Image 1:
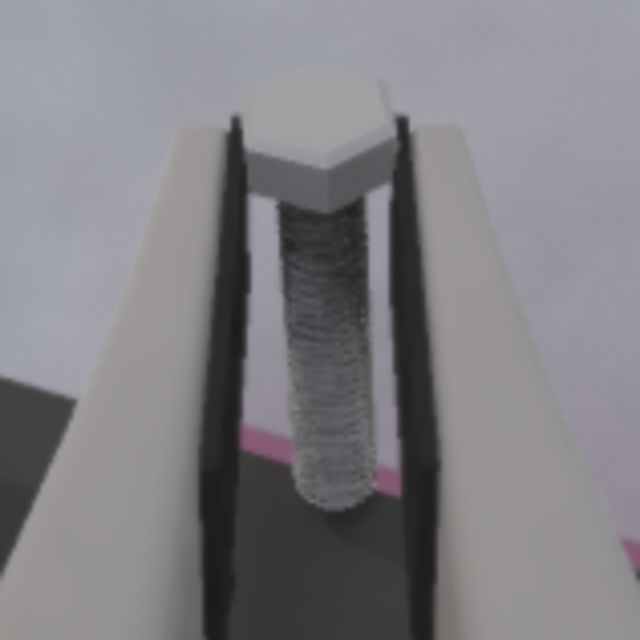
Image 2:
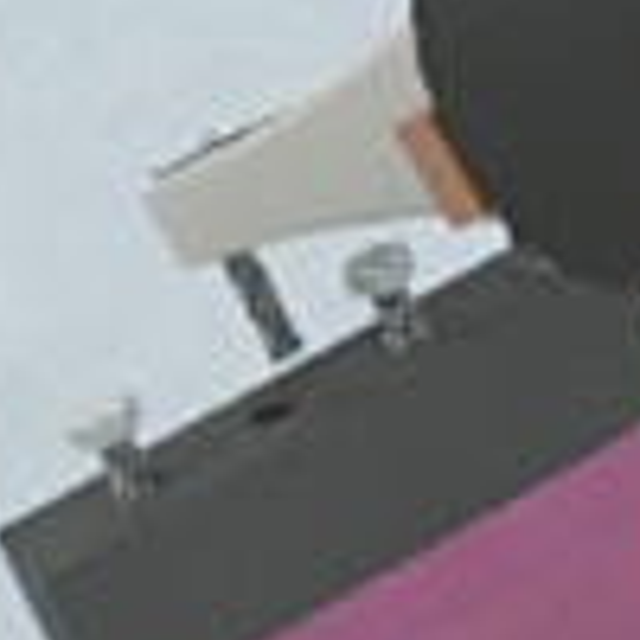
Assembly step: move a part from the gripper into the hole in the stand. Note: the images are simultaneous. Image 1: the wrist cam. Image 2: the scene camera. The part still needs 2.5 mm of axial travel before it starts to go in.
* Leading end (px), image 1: [335, 479]
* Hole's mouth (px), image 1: [180, 580]
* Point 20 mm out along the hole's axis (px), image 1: [158, 401]
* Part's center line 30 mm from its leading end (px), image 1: [319, 159]
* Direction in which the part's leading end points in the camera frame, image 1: [0.01, 0.83, 0.55]
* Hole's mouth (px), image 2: [273, 411]
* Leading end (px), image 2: [288, 354]
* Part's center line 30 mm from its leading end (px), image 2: [192, 173]
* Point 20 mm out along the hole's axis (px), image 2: [217, 288]
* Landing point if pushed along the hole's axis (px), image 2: [295, 368]
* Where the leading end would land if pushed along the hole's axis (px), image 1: [336, 499]
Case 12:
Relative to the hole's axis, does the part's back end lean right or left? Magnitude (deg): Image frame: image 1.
Left, 1°
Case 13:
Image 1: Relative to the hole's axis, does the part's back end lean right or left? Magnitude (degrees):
Left, 1°
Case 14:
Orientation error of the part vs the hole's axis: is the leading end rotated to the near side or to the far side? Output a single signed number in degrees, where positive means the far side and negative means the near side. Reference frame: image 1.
-5
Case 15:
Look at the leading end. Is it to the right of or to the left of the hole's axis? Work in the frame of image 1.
Right
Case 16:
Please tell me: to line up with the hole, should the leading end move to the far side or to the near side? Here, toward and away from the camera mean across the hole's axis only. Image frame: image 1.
Near side
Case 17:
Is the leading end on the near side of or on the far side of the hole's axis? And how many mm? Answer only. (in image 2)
Far side, 11.6 mm
